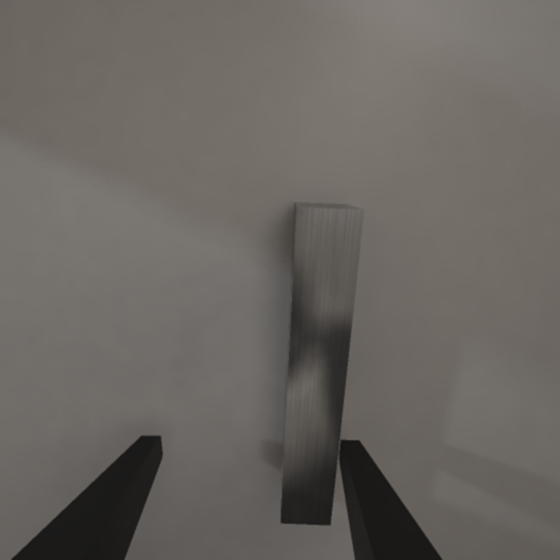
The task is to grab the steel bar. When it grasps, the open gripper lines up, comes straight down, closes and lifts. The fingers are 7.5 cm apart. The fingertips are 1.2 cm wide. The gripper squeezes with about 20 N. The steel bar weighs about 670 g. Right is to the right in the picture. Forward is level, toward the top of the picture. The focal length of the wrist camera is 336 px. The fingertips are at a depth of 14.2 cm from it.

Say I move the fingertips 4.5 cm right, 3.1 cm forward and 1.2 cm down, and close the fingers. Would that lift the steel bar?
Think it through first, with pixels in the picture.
Open fingertips: [268, 365] and [444, 368]
Their height above the table: 1.3 cm
Way in: clear.
The fingers overlap it by 1.6 cm from their tips.
Width at the pads: 2.1 cm
Once gripped, the pads press on it head-on.
Weight: about 670 g
Center of mass: [313, 369], 0.1 cm horizontally from the middle of where it's gripped
The pads can hold that.
Answer: Yes
